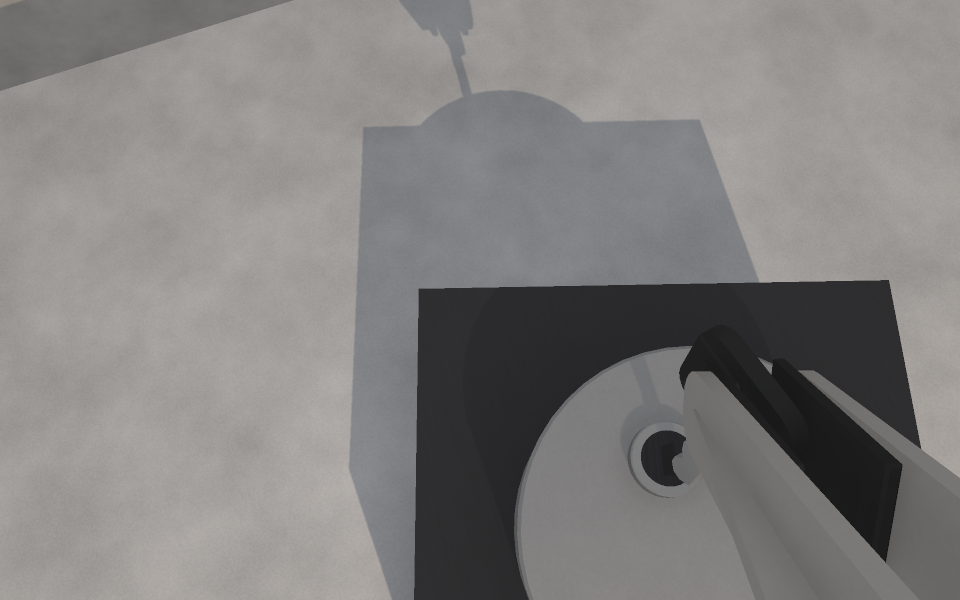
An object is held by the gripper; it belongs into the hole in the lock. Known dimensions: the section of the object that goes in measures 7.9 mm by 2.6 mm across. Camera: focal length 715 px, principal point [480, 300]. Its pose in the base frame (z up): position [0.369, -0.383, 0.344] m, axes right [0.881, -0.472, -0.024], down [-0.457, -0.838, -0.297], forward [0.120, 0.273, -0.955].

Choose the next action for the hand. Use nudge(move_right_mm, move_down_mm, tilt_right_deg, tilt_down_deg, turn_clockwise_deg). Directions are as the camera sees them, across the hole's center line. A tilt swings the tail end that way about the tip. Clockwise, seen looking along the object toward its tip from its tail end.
nudge(-2.6, -3.5, -1, 12, 27)

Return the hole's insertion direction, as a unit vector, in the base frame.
[0.00, 0.00, -1.00]

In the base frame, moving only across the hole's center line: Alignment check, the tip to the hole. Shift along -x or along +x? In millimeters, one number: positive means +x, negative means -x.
-0.6

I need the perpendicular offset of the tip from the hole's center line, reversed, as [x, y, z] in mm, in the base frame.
[-0.6, 4.3, 0.0]

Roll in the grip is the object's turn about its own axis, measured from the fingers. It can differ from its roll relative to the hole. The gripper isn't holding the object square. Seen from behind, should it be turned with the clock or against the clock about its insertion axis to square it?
It should be turned with the clock.
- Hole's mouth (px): [668, 458]
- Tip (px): [680, 472]
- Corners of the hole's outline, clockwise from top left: [660, 440], [673, 440], [676, 475], [663, 475]
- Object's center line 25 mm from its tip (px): [707, 440]
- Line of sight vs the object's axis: 21°
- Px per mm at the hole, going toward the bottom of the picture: 4.1
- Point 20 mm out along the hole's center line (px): [688, 450]
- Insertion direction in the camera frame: [0.02, 0.30, 0.95]
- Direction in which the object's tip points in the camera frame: [0.01, 0.49, 0.87]

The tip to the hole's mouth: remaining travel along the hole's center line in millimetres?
Unclear from nearly end-on: about 0 to 7 mm. A look from the side would settle it.
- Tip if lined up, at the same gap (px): [669, 457]
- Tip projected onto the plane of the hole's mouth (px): [680, 472]
